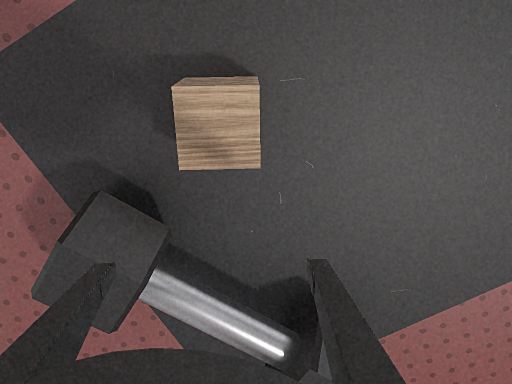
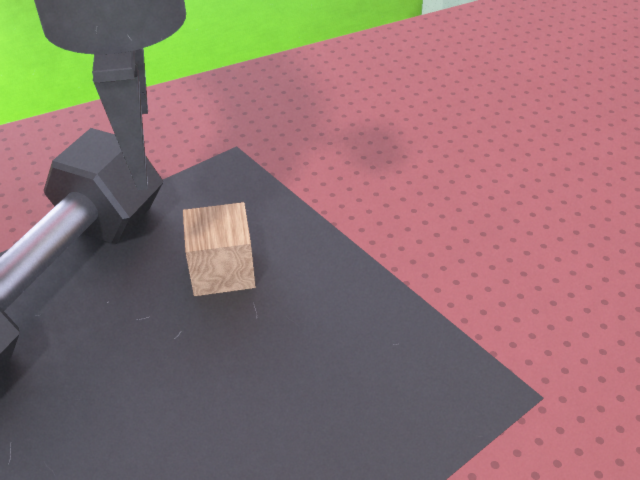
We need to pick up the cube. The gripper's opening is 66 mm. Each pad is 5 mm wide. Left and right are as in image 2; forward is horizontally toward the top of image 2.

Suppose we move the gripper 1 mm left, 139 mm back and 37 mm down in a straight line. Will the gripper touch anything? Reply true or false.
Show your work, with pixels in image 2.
Path of the gripper's tip: (143, 146) to (100, 395)
Height above the table: 106 mm to 69 mm
Nothing is in the way.
Answer: false
